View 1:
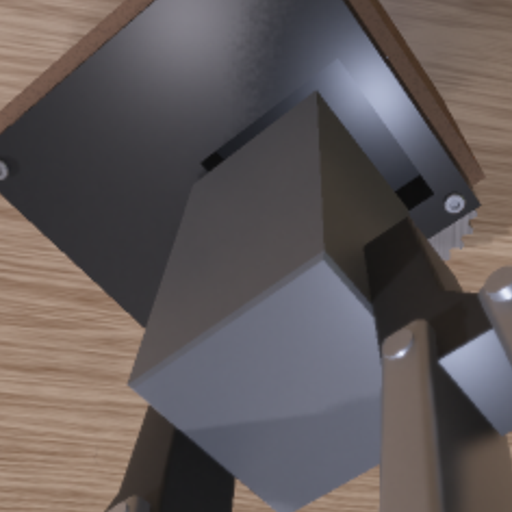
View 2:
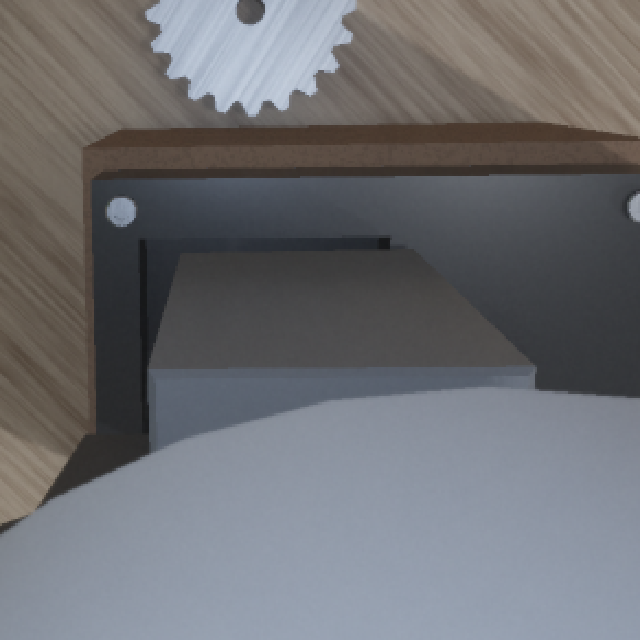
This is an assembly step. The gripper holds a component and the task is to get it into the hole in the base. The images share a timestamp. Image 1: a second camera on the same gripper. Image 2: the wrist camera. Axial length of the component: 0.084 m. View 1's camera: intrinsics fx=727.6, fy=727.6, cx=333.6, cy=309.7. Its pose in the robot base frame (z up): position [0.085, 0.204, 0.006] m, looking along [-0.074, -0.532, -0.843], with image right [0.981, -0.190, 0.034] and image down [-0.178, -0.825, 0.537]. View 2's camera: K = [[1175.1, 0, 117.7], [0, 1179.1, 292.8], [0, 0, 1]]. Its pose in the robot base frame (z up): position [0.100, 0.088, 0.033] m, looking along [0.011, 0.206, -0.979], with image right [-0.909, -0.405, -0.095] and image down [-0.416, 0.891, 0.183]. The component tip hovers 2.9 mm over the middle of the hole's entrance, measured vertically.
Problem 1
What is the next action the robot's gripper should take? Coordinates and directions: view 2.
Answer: Shift the component 5.8 mm left. Then push it straight in.

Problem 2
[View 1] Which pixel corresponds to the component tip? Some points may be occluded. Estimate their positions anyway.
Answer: [302, 196]

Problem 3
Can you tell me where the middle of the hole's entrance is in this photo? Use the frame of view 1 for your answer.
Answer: [319, 178]

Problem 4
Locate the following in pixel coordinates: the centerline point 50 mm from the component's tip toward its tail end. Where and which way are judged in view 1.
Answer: [301, 295]

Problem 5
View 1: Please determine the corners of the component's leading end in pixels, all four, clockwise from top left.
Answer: [198, 183], [315, 93], [403, 208], [291, 284]

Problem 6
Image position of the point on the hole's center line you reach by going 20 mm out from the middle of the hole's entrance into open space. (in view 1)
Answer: [320, 210]

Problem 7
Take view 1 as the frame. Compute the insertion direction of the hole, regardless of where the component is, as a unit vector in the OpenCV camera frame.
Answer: [-0.03, -0.54, 0.84]

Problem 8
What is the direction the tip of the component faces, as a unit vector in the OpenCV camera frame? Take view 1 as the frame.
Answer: [-0.03, -0.54, 0.84]

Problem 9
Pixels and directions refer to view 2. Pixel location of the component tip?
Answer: [296, 362]

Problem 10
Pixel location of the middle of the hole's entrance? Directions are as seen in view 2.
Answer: [263, 359]

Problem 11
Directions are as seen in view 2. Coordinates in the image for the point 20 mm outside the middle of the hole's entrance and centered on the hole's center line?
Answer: [266, 388]

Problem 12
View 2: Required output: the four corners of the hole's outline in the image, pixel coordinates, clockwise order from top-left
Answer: [139, 238], [390, 236], [385, 478], [143, 475]

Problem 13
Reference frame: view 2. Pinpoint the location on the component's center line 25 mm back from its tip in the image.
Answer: [305, 400]

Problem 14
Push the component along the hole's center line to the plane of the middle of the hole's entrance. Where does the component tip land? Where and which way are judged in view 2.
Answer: [295, 358]

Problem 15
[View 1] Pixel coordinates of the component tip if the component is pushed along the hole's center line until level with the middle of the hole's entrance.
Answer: [302, 191]

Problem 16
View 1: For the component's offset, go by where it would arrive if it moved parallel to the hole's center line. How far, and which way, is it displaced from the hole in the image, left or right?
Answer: 4.5 mm left
